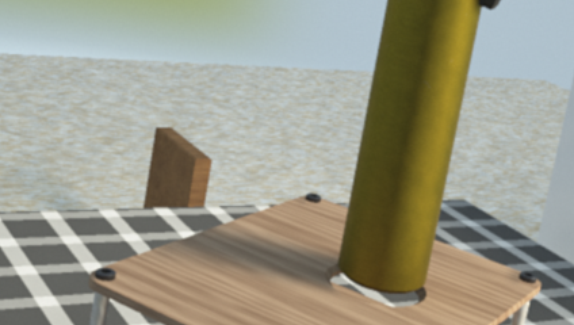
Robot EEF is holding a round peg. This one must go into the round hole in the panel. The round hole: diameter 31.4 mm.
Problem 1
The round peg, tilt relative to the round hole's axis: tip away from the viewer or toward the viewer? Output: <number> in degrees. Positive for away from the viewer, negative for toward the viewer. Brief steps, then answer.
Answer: If it were straight, the round peg would be seen about 68° from end-on
It's seen about 68° from end-on
Its top leans 68 - 68 = 0°
Final answer: 0

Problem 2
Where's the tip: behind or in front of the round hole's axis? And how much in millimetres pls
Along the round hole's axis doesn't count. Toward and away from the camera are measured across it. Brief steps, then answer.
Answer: Tip at [380, 276], round hole at [375, 283]
Gap along the axis ≈ 2.4 mm
Pushed straight in, it lands at [379, 283]
Its miss has a component of 0.8 px away from the viewer
Scale that way ≈ 1.11 px/mm
Offset = 0.8 / 1.11 = 0.7 mm
Final answer: 0.7 mm behind

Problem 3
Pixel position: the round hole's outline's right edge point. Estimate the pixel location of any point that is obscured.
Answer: [420, 293]

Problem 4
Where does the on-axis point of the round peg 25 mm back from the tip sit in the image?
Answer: [394, 208]

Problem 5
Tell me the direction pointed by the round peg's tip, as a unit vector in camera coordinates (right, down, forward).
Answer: [-0.17, 0.97, 0.17]

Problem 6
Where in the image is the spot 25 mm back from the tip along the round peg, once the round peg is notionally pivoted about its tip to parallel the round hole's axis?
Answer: [394, 208]
